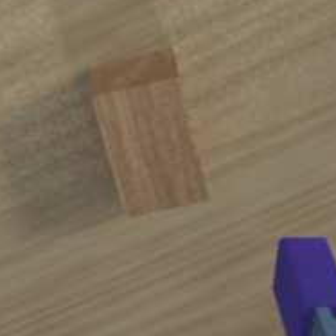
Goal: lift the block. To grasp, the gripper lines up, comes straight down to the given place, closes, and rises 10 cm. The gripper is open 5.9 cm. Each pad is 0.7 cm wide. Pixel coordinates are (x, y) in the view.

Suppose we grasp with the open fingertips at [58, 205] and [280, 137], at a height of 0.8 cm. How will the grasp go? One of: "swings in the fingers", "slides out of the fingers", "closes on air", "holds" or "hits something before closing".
holds
